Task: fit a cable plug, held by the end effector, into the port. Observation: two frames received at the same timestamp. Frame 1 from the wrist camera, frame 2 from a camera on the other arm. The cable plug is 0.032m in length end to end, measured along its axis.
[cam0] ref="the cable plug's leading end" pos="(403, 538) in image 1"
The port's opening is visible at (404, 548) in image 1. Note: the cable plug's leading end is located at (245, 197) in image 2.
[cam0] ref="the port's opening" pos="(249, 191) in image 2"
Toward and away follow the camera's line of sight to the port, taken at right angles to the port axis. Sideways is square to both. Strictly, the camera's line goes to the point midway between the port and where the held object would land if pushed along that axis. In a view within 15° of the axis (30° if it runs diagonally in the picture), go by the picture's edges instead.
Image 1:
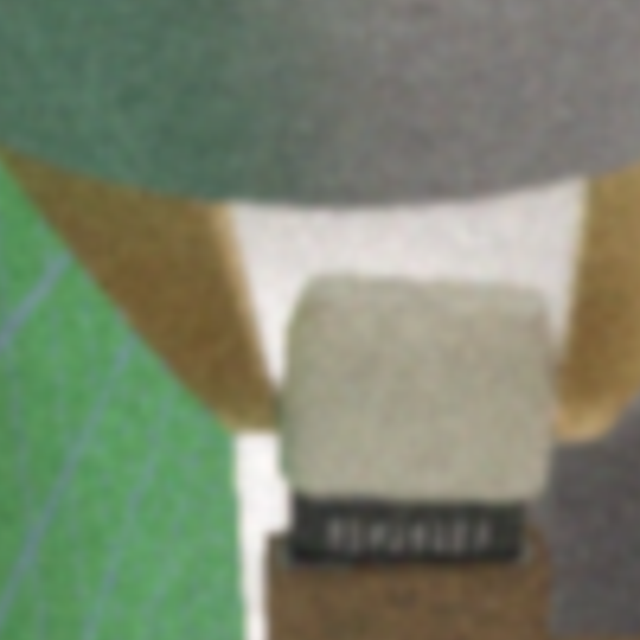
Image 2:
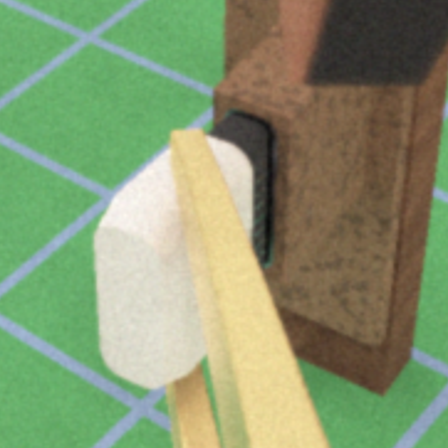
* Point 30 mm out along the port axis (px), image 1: (401, 324)
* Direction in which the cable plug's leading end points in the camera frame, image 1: [-0.10, 0.89, 0.44]
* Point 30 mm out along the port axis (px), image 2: (144, 307)
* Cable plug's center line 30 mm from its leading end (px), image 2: (139, 300)
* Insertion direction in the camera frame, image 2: [0.60, -0.56, 0.57]
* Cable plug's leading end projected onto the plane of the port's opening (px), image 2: (250, 191)
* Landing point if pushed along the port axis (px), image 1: (403, 549)

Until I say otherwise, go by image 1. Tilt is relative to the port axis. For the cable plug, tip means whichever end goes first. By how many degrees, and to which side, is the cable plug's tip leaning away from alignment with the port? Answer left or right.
5 degrees, left

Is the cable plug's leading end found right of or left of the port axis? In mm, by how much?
Left, 0.1 mm

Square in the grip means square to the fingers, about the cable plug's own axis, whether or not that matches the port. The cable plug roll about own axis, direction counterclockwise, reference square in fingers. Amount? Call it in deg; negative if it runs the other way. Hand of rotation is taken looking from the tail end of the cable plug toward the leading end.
+8

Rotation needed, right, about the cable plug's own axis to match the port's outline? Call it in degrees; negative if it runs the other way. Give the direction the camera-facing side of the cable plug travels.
-3

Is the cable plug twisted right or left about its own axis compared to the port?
Right

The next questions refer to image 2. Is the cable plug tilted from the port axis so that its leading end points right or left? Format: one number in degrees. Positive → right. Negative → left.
+3

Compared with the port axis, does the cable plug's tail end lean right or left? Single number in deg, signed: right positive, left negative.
-3

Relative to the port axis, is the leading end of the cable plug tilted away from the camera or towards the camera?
Away
